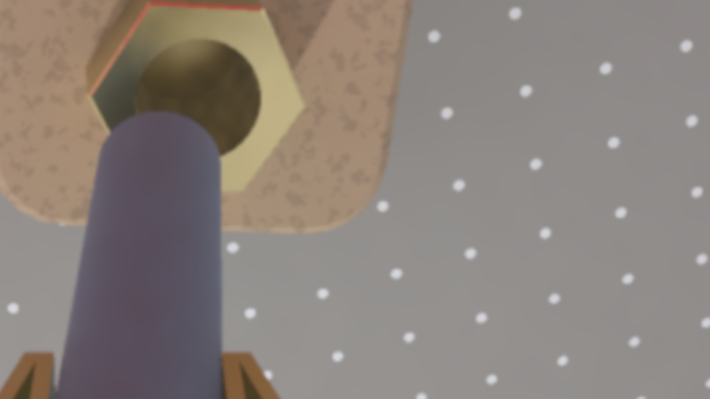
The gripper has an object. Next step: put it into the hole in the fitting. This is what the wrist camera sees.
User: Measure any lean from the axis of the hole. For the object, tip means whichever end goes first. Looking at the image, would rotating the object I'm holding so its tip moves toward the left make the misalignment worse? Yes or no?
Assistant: No
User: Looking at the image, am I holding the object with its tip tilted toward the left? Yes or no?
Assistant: No
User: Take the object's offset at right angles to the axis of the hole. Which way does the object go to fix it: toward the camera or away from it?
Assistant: Toward the camera, 4.4 mm.
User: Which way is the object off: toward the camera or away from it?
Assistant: Away from the camera, 4.4 mm.
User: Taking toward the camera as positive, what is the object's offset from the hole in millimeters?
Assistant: -4.4 mm
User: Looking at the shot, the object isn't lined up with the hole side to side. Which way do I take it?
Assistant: Right
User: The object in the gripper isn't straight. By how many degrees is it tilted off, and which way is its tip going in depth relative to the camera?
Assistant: 4.3°, tip toward the camera
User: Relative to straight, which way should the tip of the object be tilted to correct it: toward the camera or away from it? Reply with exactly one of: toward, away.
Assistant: away
